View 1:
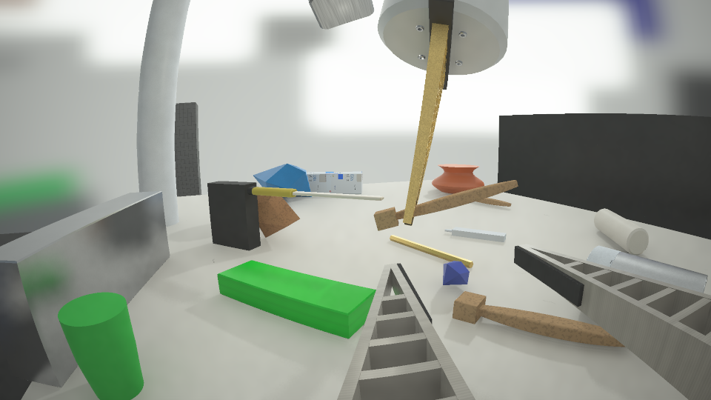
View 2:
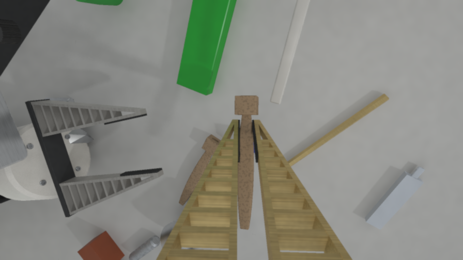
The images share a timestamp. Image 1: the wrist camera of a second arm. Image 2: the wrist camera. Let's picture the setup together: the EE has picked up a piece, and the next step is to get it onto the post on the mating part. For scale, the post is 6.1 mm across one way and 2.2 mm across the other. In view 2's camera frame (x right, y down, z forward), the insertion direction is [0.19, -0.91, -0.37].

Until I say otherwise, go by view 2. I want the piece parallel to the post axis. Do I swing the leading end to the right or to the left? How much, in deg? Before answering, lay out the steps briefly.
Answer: Leading end at [246, 96]
50 mm back along its center line: [245, 176]
If it were straight, that would be at [231, 165]
The difference has a component of 17.2 px to the right
At about 1.53 px/mm, that's 17.2 / 1.53 = 11.2 mm
Its tail end leans asin(11.2 / 50) = 13° that way, so its leading end points to the left
=> right, 13°
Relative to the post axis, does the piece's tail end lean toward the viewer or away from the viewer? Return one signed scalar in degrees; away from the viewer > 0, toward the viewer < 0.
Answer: -19
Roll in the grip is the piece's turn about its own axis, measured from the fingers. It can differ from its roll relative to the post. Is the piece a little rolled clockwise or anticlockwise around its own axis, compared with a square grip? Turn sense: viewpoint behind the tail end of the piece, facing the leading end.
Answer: anticlockwise
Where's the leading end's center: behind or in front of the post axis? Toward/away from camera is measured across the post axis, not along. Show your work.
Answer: View 2: leading end at [246, 96], post at [275, 103]
View 1: leading end at [376, 221], post at [382, 198]
Let g be the gap along the axis, d the offset away from view 2's camera, and s the offset to the right in view 2
s ≈ -16.7 mm
In view 2 it looks 0.2 mm out along the axis: 0.97 g - 0.23 d - 0.02 s = 0.2
In view 1 it looks 12.8 mm across the axis (down is positive): 1.0 d = 12.8
Solving: g = 2.9 mm, d = 12.8 mm
=> behind
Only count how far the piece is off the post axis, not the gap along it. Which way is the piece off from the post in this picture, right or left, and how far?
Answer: Left, 16.7 mm
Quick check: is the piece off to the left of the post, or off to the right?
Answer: It's off to the left.
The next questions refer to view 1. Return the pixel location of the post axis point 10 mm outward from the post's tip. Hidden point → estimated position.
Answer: [398, 199]
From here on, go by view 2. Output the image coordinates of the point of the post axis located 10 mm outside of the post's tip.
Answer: [270, 119]
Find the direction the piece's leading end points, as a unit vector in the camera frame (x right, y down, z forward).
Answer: [0.01, -1.00, -0.03]
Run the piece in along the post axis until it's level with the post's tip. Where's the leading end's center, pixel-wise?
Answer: [247, 91]
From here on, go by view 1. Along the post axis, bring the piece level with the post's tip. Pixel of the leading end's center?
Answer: [371, 220]
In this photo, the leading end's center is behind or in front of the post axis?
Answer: in front
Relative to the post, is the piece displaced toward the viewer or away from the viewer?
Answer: Toward the viewer
